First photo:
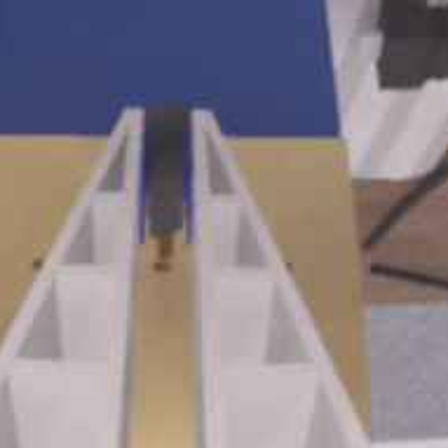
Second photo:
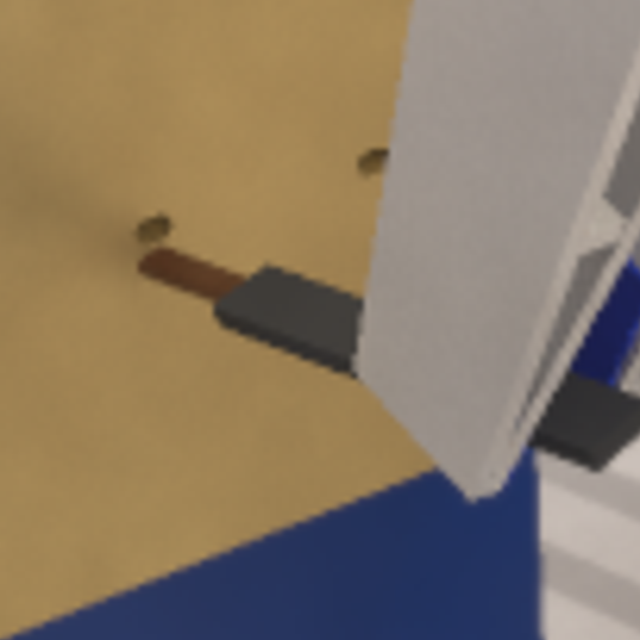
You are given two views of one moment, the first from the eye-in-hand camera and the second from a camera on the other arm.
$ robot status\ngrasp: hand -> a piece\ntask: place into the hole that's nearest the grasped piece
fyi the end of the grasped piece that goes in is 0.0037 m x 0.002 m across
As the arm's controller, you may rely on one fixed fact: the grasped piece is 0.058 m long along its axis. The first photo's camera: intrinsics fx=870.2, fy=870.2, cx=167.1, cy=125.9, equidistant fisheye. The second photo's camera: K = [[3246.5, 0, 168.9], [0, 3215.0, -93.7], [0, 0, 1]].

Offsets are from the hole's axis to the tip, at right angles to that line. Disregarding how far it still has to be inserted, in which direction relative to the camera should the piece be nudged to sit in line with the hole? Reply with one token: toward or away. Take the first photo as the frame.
toward
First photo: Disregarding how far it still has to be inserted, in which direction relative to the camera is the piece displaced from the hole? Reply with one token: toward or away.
away
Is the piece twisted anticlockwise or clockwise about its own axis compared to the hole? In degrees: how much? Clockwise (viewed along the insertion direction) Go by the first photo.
Unclear from this view: probably between 14° anticlockwise and 51° anticlockwise. A closer look or another angle would help.
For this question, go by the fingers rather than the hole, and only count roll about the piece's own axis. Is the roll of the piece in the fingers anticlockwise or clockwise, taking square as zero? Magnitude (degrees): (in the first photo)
Can't tell exactly from this view: probably between 15° anticlockwise and 51° anticlockwise. I'd look again from closer, or from another side.
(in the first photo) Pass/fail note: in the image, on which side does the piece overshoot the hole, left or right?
Right
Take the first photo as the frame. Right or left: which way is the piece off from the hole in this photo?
It's off to the right.
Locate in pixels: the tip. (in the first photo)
(165, 254)
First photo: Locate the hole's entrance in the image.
(161, 266)
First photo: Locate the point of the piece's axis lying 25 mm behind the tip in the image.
(166, 203)
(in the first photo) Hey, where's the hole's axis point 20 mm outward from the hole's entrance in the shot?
(160, 228)
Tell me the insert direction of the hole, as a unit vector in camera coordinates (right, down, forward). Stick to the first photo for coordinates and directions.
[0.01, 0.53, 0.85]
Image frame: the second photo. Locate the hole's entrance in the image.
(153, 230)
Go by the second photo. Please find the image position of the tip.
(152, 261)
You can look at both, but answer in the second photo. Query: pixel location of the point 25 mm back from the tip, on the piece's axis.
(335, 329)
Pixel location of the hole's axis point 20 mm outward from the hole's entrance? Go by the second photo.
(300, 278)
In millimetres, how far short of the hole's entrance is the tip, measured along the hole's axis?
0.6 mm
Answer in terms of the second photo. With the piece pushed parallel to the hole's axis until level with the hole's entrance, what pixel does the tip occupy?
(148, 259)
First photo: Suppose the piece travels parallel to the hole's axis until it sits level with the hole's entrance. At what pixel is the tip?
(165, 255)
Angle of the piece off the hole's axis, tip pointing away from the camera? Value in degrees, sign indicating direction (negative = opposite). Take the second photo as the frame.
1
